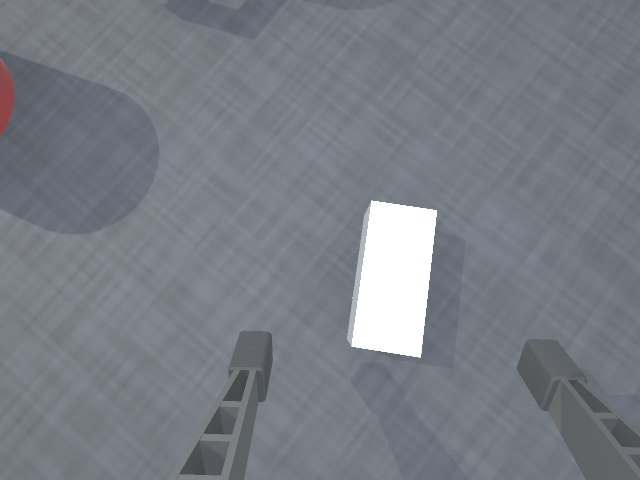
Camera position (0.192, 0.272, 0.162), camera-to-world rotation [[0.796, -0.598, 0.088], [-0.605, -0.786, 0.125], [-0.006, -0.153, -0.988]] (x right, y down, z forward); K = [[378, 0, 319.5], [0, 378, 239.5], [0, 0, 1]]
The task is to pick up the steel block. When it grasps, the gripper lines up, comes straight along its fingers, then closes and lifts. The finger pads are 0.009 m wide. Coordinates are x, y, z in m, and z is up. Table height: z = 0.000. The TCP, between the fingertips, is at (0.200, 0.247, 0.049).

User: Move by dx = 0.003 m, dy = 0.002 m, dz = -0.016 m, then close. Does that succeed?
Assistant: No.
